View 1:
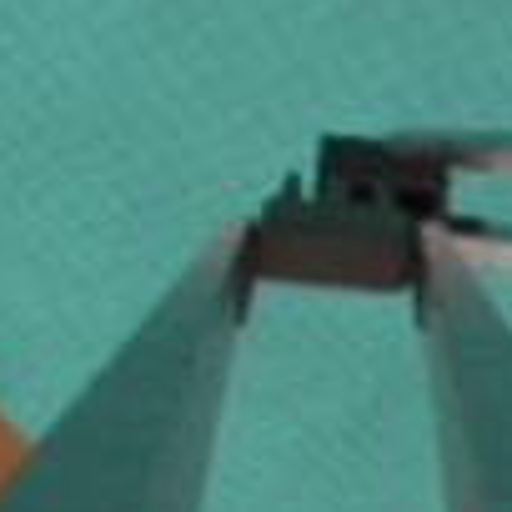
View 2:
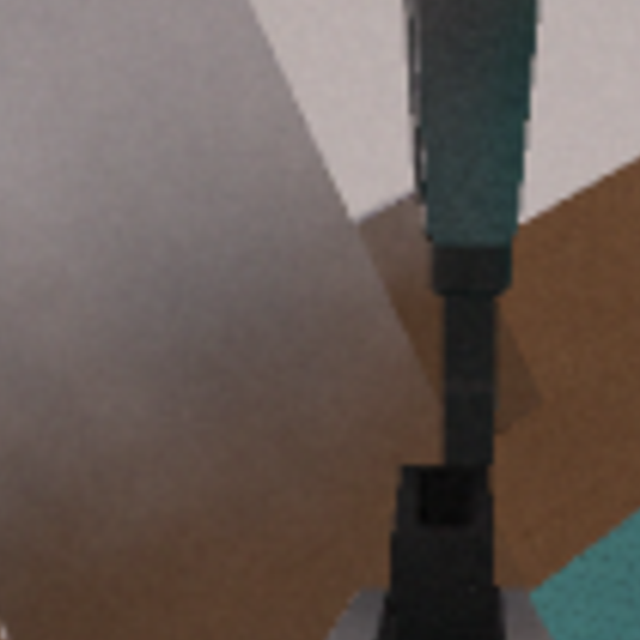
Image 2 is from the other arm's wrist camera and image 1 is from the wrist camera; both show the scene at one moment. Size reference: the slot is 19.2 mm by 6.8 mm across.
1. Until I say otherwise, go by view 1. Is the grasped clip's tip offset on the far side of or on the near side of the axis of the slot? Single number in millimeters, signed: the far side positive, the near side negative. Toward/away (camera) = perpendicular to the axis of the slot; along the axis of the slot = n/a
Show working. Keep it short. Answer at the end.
View 1: tip at (336, 193), slot at (380, 206)
View 2: tip at (468, 443), slot at (444, 497)
Let g be the gap along the axis, d the offset away from view 1's camera, and s the offset to the right in view 1
s ≈ -7.6 mm
In view 1 it looks -2.8 mm out along the axis: 0.27 g + 0.96 d + 0.06 s = -2.8
In view 2 it looks 6.7 mm out along the axis: 0.93 g - 0.03 d - 0.36 s = 6.7
Solving: g = 4.1 mm, d = -3.6 mm
=> -3.6
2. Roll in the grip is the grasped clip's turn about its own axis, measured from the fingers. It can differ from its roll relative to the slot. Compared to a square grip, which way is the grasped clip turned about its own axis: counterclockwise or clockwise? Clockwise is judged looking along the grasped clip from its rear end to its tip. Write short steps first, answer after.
Across its tip, its midline runs from (287, 187) to (384, 198)
Square in the fingers, that would run from (287, 192) to (385, 193)
So it's rolled about 5° clockwise
=> clockwise
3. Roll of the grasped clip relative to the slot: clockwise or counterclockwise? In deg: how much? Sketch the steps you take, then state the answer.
Across its tip, its midline runs from (287, 187) to (384, 198)
Matched to the slot, that would run from (287, 188) to (385, 197)
So it's rolled about 1° clockwise
=> clockwise, 1 deg
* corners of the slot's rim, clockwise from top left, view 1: (327, 182), (437, 192), (432, 229), (324, 219)
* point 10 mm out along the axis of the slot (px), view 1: (381, 222)
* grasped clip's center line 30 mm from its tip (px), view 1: (333, 246)
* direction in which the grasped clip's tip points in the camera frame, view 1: [-0.03, -0.10, 0.99]
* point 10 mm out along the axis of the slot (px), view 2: (444, 417)
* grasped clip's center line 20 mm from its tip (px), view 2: (470, 285)
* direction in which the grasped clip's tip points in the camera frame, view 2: [-0.02, 0.97, 0.23]
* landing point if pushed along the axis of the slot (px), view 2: (467, 474)
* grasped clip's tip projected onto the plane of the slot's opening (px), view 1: (336, 186)
